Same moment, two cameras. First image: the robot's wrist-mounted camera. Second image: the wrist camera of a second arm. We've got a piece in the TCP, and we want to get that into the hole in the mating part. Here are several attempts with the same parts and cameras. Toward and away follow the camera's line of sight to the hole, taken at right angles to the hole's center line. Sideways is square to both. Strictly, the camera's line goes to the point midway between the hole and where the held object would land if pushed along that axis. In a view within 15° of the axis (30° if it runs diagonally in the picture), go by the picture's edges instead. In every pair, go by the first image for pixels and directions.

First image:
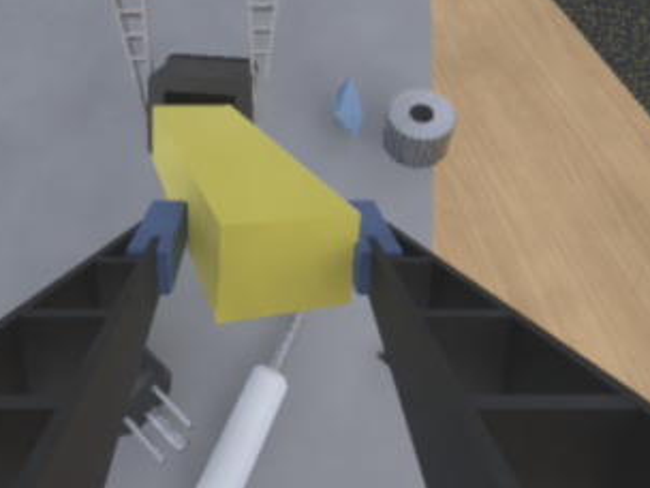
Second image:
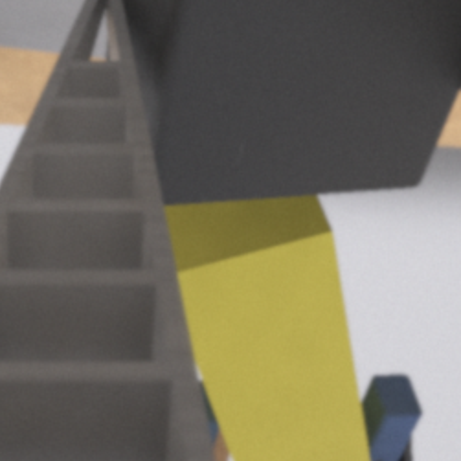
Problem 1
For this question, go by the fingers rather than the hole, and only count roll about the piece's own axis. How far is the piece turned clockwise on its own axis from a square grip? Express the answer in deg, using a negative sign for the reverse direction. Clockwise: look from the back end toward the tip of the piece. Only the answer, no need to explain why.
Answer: 3

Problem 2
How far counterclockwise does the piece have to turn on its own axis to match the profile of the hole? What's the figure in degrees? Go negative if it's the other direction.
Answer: 0

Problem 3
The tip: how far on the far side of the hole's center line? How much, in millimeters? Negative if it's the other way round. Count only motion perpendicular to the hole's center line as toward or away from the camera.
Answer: 0.0

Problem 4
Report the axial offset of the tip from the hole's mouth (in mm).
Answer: 19.8

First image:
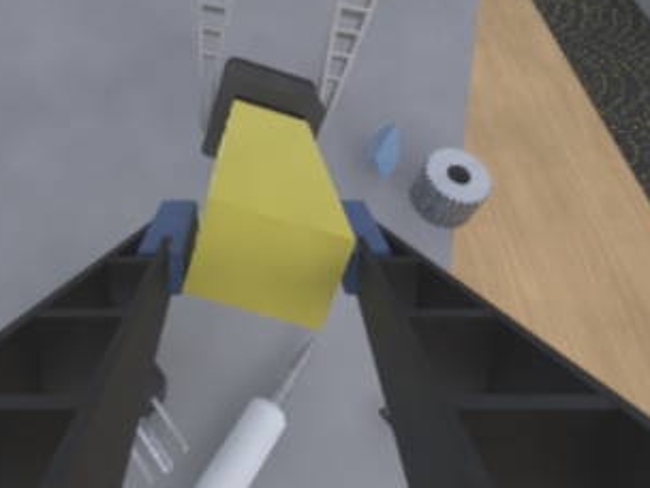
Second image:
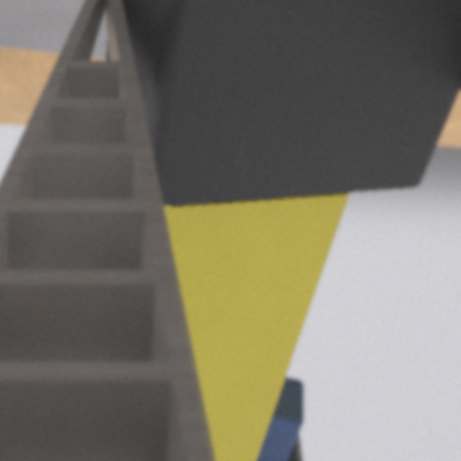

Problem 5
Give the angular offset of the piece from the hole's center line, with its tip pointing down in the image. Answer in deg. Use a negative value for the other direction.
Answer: 0

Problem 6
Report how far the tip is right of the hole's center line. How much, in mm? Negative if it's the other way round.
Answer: -0.1

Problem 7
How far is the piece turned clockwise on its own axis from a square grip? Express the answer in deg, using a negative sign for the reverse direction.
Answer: 18

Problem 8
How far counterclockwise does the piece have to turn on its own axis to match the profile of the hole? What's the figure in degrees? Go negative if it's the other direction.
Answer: 0

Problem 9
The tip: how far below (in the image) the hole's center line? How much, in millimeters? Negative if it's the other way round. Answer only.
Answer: 0.1

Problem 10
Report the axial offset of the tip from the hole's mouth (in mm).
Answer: 8.2

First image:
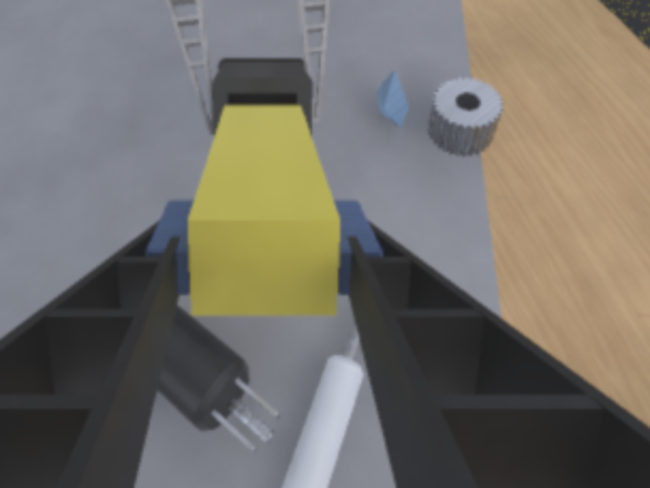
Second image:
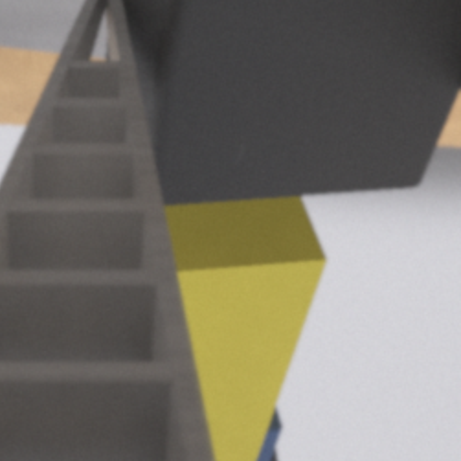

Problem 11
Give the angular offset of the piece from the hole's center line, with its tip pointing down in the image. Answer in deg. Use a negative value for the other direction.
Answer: 0

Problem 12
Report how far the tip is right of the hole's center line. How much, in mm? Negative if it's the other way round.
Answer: 0.0

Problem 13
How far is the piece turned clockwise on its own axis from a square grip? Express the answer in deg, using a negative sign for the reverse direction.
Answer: 0

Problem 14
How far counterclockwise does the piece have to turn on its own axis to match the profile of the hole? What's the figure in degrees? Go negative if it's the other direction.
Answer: 0

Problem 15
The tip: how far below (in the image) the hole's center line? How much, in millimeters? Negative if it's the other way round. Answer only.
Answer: 0.0

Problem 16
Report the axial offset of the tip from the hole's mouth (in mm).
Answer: 22.6

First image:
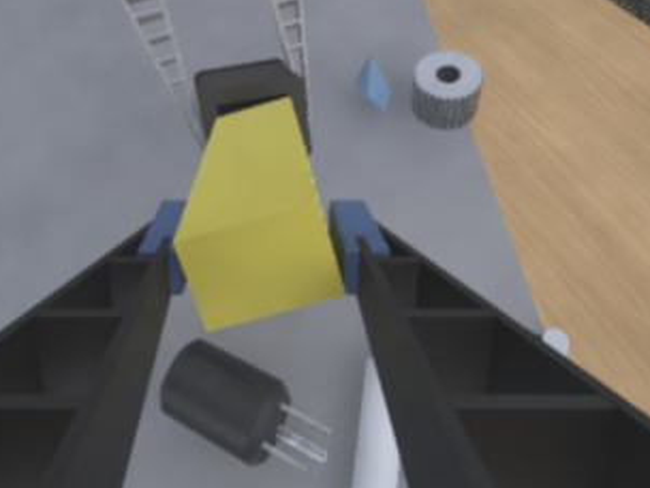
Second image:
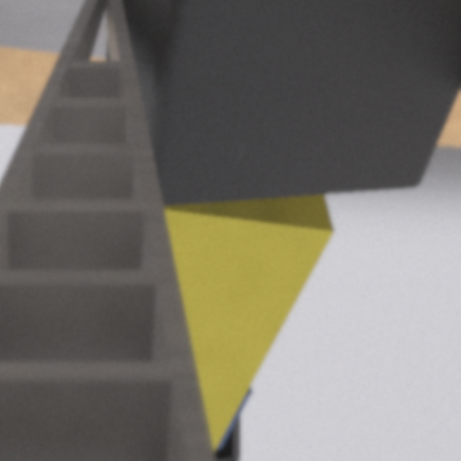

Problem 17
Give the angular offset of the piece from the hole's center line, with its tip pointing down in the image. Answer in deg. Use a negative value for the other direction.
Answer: -1

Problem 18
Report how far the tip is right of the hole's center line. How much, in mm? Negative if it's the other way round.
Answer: 0.0

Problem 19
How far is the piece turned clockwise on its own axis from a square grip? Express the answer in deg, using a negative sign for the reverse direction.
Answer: -17

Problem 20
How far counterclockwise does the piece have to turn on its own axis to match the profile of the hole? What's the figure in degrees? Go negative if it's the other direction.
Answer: -8

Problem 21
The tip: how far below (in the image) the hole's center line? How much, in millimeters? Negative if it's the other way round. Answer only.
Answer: 0.1

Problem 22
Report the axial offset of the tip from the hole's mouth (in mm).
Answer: 12.3

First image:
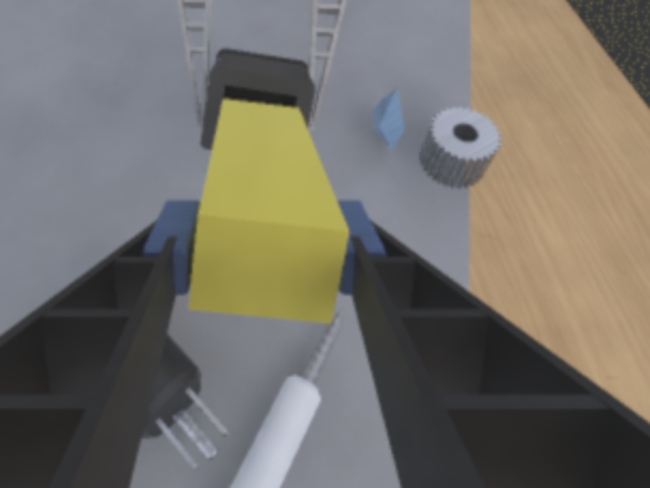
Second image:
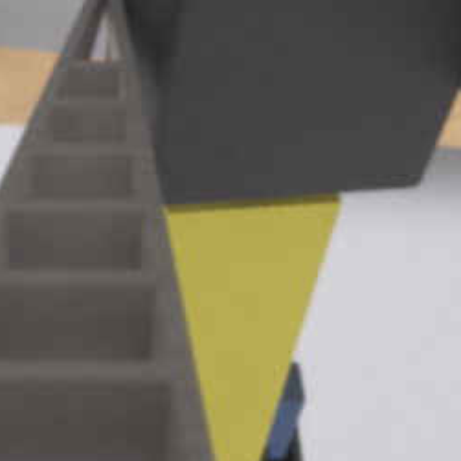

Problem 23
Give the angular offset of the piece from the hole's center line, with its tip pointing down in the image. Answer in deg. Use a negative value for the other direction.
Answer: -1

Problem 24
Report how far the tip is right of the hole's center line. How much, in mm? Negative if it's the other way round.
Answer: 0.2

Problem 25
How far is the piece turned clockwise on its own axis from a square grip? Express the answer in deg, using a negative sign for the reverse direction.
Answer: 7

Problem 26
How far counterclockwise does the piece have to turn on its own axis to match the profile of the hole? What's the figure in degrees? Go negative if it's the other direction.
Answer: -2

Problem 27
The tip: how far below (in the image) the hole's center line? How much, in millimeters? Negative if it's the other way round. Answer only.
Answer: 2.0

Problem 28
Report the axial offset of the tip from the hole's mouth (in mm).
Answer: 11.8
